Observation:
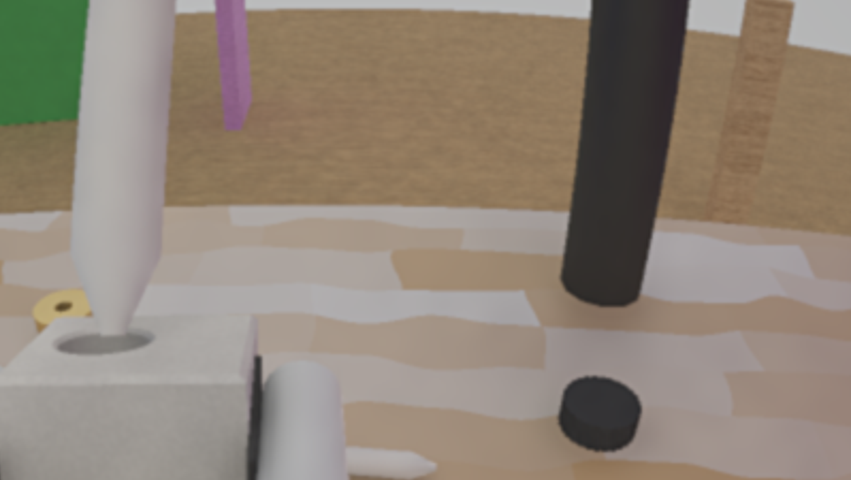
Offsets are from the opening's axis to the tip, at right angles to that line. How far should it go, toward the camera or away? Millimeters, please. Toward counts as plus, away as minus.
-3.3 mm
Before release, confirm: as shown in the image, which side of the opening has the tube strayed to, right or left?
Right
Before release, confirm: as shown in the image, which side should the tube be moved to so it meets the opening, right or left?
Left
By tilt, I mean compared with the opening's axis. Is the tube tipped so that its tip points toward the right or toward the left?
Its tip points toward the left.
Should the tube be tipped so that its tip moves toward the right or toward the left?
Its tip should move toward the right.
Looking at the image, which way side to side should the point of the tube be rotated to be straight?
Right
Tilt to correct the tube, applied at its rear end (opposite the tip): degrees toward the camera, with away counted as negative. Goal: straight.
18.2°
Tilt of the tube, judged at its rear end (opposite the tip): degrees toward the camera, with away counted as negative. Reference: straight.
-18.2°
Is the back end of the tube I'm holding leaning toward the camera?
No.
